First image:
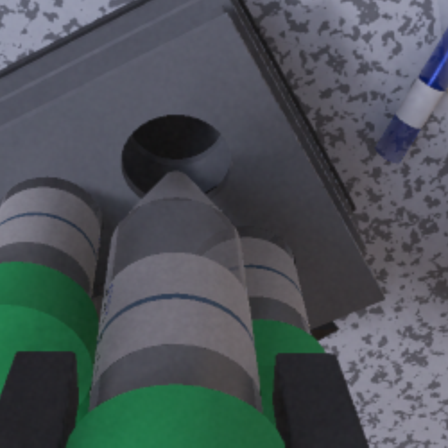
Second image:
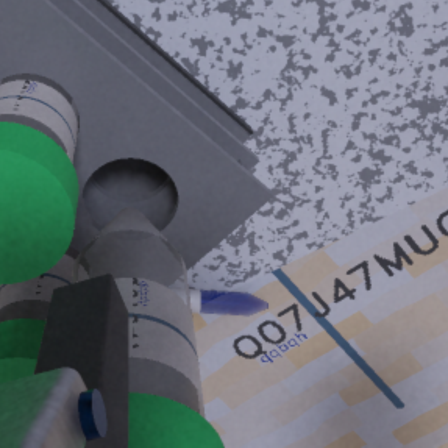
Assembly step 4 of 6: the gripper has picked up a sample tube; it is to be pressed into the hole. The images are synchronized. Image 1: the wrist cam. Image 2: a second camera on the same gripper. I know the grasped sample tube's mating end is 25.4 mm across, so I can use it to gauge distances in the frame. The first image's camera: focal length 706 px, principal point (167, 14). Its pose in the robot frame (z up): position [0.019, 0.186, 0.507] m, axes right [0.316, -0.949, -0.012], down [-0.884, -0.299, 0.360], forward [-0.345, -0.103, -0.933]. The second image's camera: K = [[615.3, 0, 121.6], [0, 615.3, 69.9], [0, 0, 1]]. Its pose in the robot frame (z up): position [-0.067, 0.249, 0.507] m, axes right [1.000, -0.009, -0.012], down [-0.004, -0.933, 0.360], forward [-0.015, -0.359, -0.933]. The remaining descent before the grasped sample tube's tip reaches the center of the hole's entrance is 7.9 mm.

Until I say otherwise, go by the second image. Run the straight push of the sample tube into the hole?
Yes. It's lined up and straight, so guide it straight in.
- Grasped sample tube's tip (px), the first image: (175, 183)
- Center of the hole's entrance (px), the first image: (176, 163)
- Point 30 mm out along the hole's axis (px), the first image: (176, 249)
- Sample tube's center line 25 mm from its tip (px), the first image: (175, 260)
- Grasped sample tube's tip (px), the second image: (129, 217)
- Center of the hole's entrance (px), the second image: (130, 200)
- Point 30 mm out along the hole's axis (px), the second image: (130, 275)
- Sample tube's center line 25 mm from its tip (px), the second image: (129, 284)
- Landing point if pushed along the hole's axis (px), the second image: (129, 200)
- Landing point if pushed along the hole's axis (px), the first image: (175, 163)
